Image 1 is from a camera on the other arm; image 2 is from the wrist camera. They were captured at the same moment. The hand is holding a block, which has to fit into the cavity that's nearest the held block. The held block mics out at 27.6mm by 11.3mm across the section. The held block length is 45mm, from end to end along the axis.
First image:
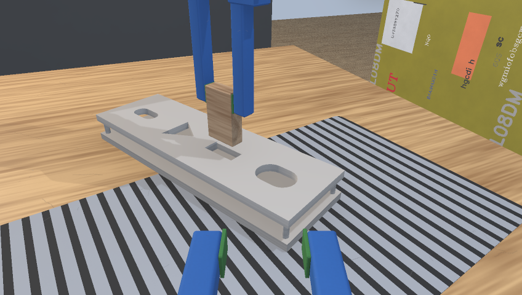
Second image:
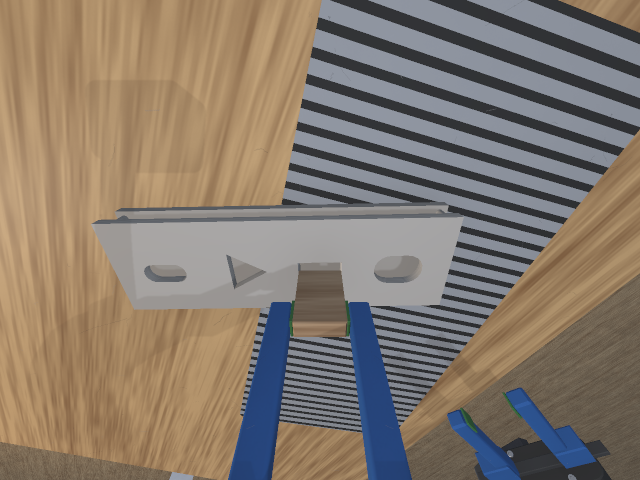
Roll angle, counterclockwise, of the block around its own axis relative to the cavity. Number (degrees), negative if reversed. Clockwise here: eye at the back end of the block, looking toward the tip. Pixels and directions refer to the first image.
-1

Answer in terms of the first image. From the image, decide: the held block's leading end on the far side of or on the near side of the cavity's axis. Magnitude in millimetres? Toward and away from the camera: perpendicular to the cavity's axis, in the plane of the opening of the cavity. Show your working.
The first image: tip at (225, 139), cavity at (223, 150)
The second image: tip at (320, 276), cavity at (320, 271)
Let g be the gap along the axis, d the offset away from the first image's camera, and s the offset to the right in the first image
s ≈ 1.8 mm
In the first image it looks 9.0 mm out along the axis: 0.86 g + 0.52 d = 9.0
In the second image it looks 3.6 mm out along the axis: 0.59 g - 0.55 d - 0.6 s = 3.6
Solving: g = 9.5 mm, d = 1.6 mm
Answer: far side, 1.6 mm
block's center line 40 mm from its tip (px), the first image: (223, 93)
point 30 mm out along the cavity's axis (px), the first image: (222, 117)
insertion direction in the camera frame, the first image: [-0.02, 0.86, 0.50]
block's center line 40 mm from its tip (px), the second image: (320, 322)
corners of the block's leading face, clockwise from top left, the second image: (300, 270), (339, 270), (339, 282), (300, 282)
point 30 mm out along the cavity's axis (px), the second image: (320, 300)
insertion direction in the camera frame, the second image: [0.00, -0.48, 0.88]
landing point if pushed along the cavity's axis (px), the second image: (320, 268)
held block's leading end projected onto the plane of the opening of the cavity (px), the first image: (225, 149)
